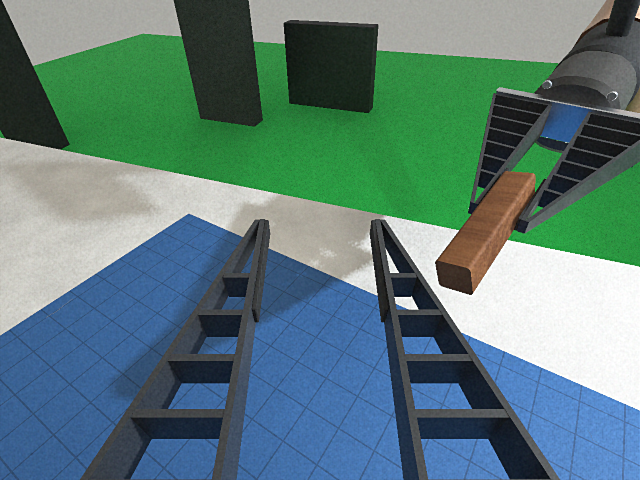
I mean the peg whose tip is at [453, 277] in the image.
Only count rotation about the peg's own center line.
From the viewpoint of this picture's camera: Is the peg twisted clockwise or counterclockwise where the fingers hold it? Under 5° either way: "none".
counterclockwise

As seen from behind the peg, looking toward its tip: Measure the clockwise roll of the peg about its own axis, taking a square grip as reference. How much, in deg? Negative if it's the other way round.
15.0

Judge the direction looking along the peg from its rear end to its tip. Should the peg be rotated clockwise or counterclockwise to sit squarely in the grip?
counterclockwise
